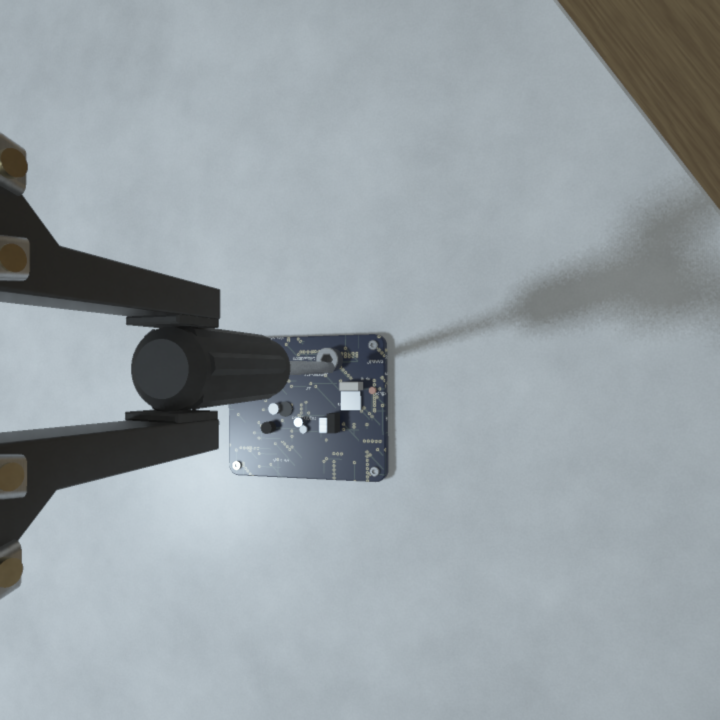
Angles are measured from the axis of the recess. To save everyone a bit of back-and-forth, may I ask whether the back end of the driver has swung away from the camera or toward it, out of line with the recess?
Toward
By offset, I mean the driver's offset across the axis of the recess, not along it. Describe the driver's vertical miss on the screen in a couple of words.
Too far down
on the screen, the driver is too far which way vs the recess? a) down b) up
a
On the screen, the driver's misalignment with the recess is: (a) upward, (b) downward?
(b) downward
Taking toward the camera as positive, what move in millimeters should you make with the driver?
-7 mm
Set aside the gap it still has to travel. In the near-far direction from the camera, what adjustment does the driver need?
Move it farther from the camera.
